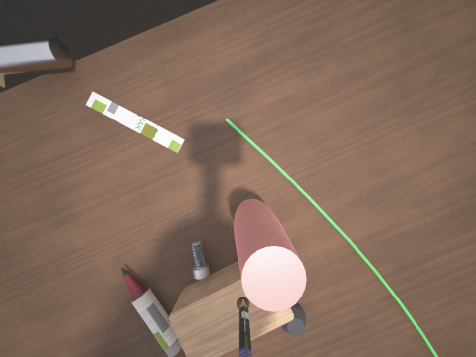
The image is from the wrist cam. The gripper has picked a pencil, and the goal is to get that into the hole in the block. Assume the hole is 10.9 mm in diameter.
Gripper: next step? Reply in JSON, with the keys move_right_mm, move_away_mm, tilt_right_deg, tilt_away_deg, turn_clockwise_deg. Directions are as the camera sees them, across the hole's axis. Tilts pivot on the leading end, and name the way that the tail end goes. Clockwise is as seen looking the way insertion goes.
{"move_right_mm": -0.4, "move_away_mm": 4.1, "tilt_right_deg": -1, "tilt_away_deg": 0, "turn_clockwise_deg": 0}

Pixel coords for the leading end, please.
(243, 299)

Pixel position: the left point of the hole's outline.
(236, 303)

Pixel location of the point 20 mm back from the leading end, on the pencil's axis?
(243, 317)

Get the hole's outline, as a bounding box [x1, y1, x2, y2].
[236, 297, 249, 310]

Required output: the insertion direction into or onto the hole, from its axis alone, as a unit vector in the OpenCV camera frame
[0.01, 0.01, 1.00]

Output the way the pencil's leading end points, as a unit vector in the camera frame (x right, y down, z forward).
[0.00, 0.01, 1.00]

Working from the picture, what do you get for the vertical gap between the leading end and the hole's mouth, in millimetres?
1.4
